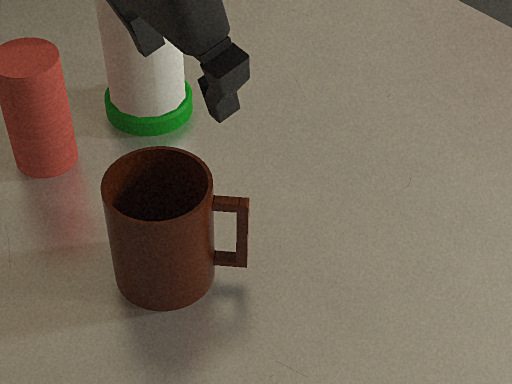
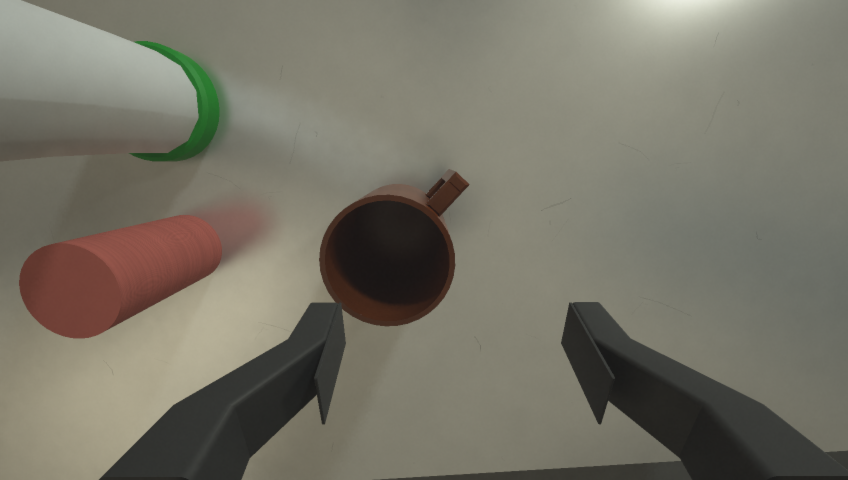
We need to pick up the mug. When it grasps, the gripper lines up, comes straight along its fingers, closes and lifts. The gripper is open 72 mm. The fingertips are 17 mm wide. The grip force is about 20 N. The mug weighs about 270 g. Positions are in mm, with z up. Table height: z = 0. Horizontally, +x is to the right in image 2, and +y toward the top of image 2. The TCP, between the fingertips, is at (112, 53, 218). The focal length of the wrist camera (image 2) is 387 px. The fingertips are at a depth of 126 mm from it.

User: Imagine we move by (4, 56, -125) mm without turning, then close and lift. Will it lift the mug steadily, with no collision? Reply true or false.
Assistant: false

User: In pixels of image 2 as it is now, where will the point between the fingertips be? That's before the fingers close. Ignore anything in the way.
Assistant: (446, 153)

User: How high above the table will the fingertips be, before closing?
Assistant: 93 mm

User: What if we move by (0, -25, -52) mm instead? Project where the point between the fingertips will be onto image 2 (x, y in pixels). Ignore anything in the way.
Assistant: (444, 326)

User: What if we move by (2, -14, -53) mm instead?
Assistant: (449, 305)

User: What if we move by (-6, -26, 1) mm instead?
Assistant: (434, 394)

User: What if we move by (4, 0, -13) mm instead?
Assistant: (461, 308)
